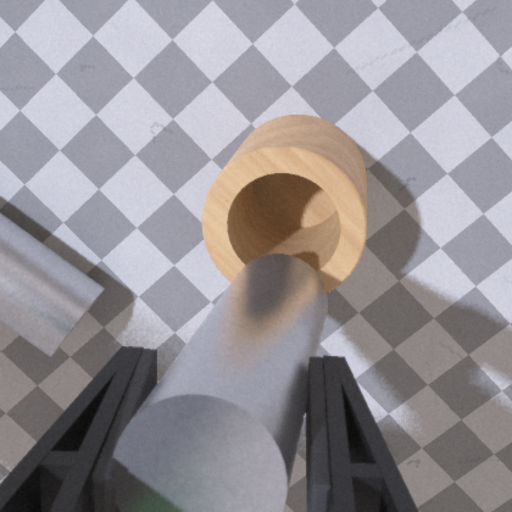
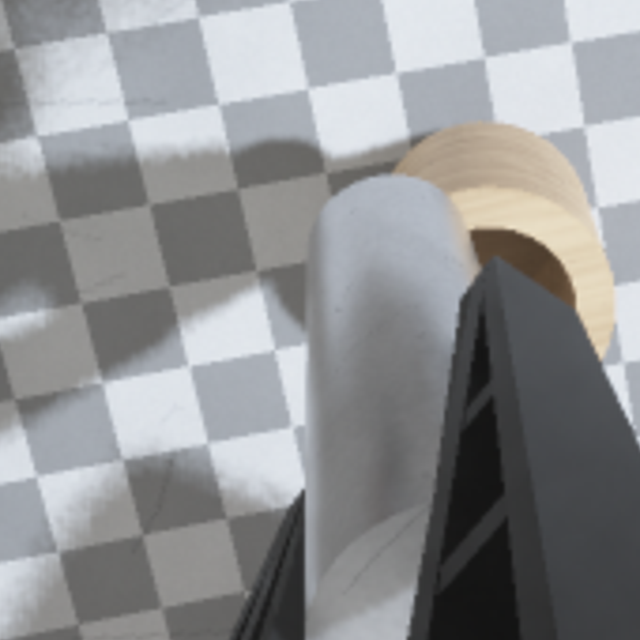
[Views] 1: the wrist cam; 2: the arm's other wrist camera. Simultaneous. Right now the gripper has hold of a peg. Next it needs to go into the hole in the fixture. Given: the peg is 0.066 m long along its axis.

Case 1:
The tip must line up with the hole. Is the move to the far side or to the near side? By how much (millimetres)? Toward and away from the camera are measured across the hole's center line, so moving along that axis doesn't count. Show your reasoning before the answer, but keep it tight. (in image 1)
Image 1: tip at (278, 302), hole at (283, 227)
Image 2: tip at (389, 250), hole at (488, 311)
Let g be the gap along the axis, d the offset away from image 1's camera, and s the offset to the right in image 1
s ≈ 3.5 mm
In image 1 it looks 15.3 mm out along the axis: 0.37 g + 0.93 d - 0.03 s = 15.3
In image 2 it looks -8.7 mm out along the axis: 0.41 g - 0.71 d + 0.57 s = -8.7
Solving: g = 1.5 mm, d = 16.0 mm
So: 16.0 mm to the near side
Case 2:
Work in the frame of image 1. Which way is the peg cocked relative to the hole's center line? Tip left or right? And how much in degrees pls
3° right
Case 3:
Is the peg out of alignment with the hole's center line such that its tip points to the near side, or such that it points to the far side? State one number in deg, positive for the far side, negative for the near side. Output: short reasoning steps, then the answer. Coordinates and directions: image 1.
If it were straight, the peg would be seen about 28° from end-on
It's seen about 20° from end-on
Its rear end leans 28 - 20 = 8° to the near side, so its tip points to the far side
So: 8
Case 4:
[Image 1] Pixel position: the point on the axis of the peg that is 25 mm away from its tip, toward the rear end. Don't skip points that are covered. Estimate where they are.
(258, 347)
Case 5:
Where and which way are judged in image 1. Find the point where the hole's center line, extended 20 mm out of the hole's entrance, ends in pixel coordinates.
(270, 266)
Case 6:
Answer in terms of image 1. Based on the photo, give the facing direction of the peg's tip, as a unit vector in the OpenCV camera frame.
[0.09, -0.09, 0.99]
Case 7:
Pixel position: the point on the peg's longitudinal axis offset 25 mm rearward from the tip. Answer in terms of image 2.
(404, 347)
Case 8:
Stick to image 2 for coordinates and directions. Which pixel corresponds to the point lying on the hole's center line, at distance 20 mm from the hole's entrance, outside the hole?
(492, 383)
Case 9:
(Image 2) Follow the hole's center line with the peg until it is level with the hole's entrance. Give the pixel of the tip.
(390, 245)
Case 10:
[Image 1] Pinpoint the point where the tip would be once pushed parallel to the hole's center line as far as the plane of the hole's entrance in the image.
(279, 298)
